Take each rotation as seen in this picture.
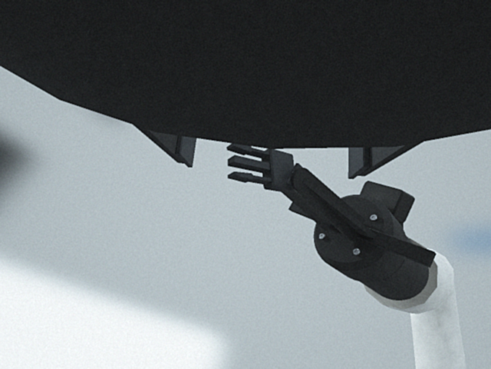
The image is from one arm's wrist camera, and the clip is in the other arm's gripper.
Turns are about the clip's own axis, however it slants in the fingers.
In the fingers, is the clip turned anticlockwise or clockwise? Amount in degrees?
Anticlockwise, 27°
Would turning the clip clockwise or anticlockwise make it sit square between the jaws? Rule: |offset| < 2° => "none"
Clockwise
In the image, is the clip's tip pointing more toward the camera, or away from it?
Toward
